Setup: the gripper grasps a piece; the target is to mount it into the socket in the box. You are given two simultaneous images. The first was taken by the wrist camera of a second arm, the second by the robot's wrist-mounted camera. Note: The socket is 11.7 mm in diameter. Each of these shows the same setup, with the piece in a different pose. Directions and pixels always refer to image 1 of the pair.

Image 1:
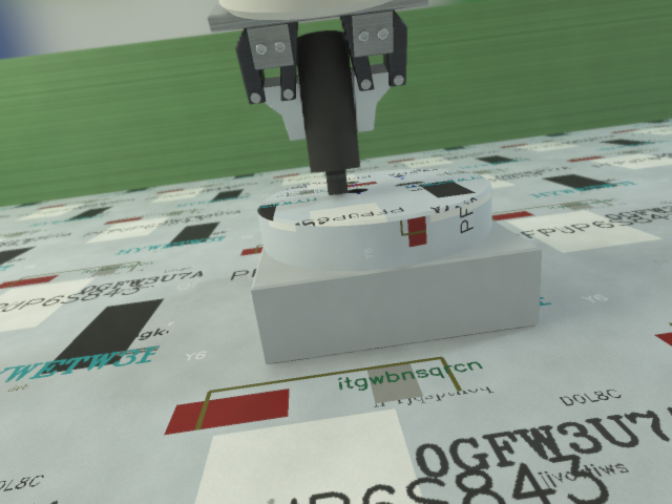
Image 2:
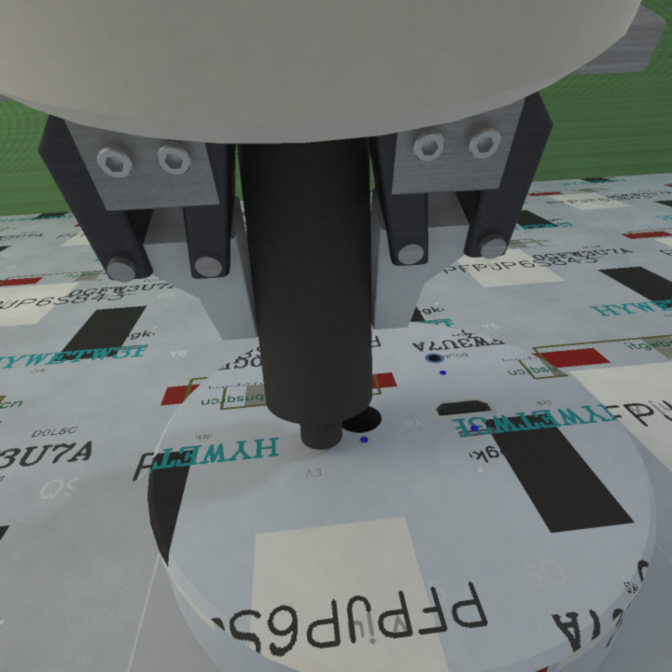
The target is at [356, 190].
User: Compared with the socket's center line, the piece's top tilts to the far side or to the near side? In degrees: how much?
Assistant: 6.9° to the far side
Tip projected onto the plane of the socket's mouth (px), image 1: [338, 196]
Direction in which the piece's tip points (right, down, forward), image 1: [0.11, 0.97, 0.21]

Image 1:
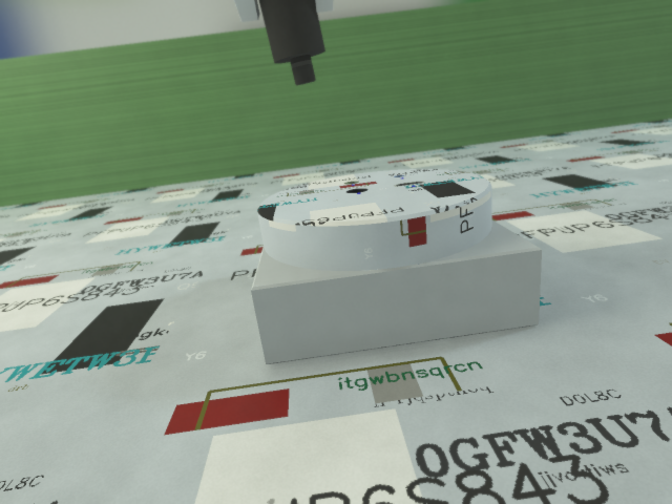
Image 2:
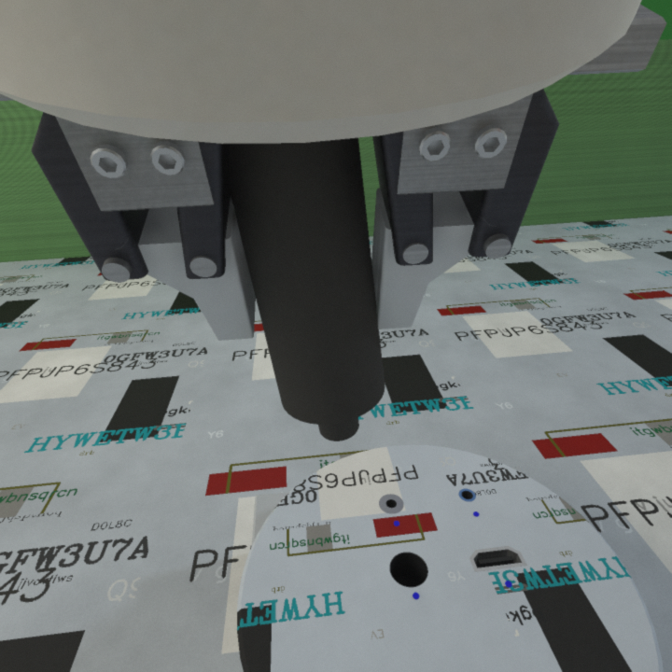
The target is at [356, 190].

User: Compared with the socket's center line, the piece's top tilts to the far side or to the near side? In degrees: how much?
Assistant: 0.4° to the near side

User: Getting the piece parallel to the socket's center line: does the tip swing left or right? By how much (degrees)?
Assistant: 5.6° left
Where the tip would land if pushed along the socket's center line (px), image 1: [320, 194]
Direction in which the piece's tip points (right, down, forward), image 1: [0.22, 0.92, 0.33]

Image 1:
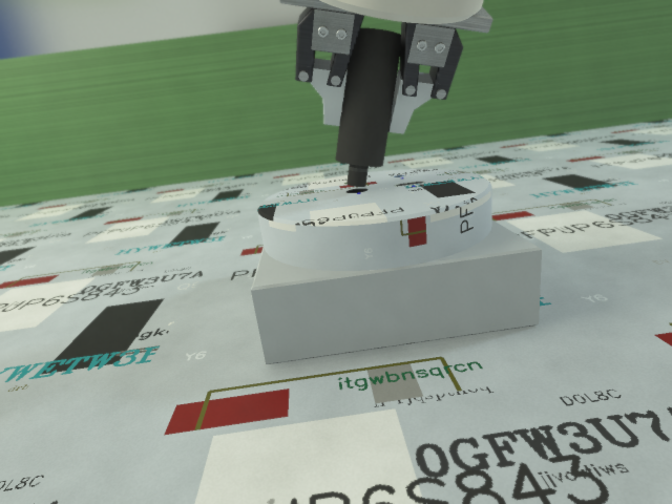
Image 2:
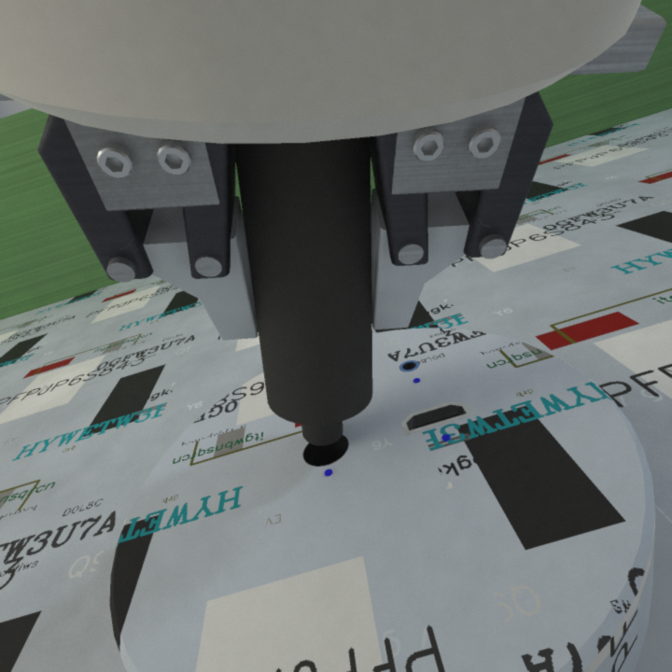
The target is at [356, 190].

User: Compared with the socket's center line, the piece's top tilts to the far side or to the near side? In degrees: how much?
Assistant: 0.7° to the far side

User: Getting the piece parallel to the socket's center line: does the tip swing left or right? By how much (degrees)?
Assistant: 13.6° right
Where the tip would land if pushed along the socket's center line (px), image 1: [356, 189]
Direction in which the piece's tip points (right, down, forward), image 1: [-0.12, 0.94, 0.32]
